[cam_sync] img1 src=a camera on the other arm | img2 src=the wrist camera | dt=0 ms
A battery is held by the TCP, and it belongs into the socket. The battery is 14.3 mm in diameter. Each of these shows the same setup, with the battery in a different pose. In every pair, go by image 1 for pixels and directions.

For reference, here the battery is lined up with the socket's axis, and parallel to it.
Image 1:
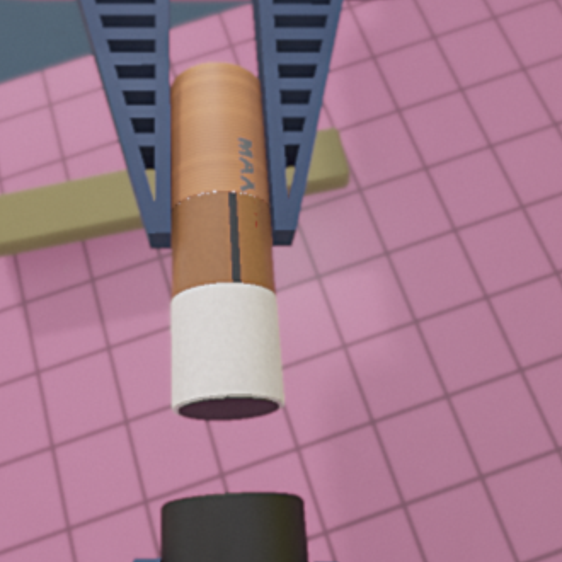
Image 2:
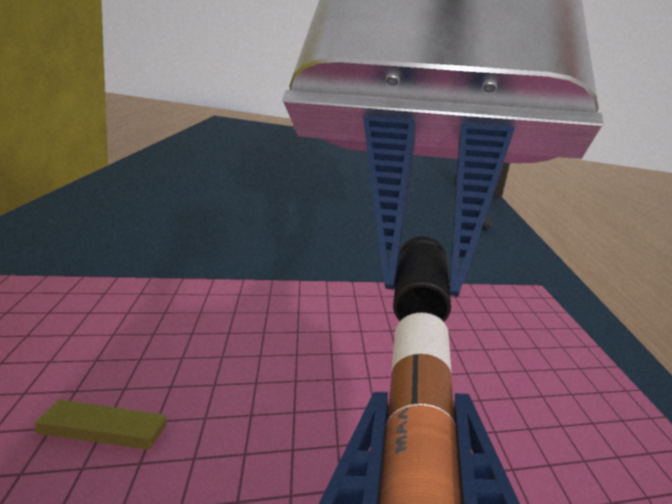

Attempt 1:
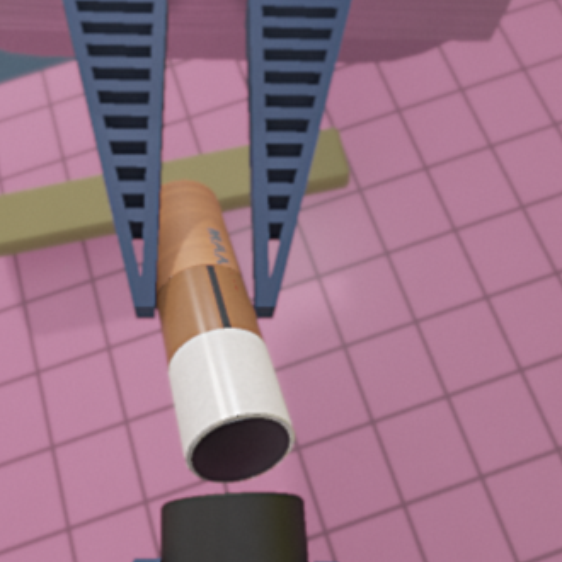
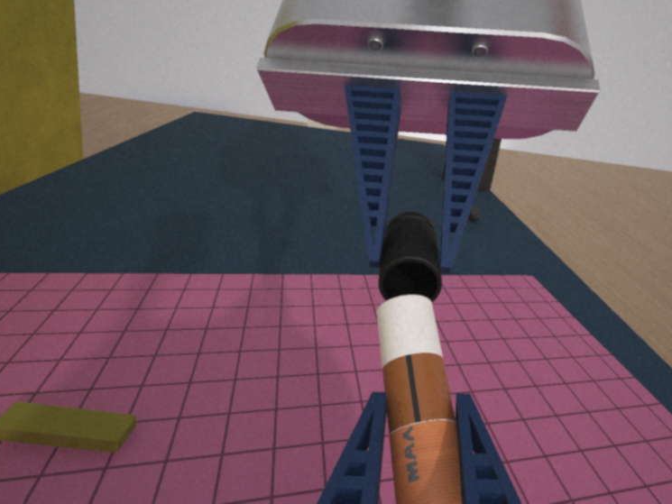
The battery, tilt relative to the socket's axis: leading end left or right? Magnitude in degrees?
Right, 10.2 degrees
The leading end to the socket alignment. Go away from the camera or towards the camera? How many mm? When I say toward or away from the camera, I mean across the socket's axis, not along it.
Towards, 2.7 mm
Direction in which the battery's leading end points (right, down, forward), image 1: [0.22, 0.56, -0.80]

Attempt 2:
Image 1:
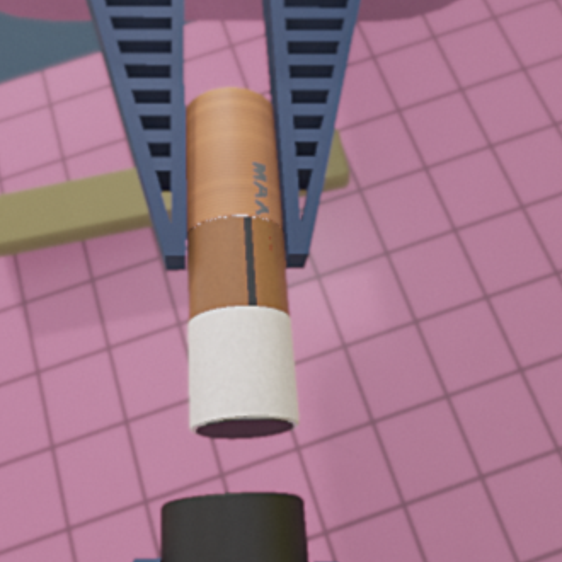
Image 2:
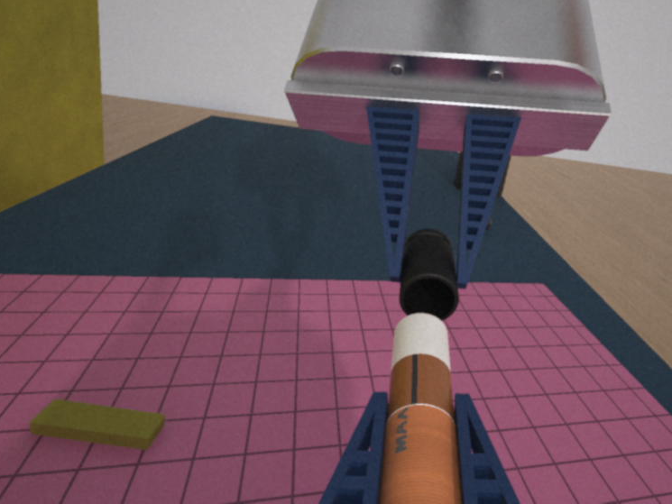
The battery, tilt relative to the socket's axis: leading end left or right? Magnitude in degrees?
0.0 degrees
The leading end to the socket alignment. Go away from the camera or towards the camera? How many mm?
Towards, 4.3 mm
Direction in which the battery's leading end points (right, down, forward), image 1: [0.05, 0.87, -0.50]
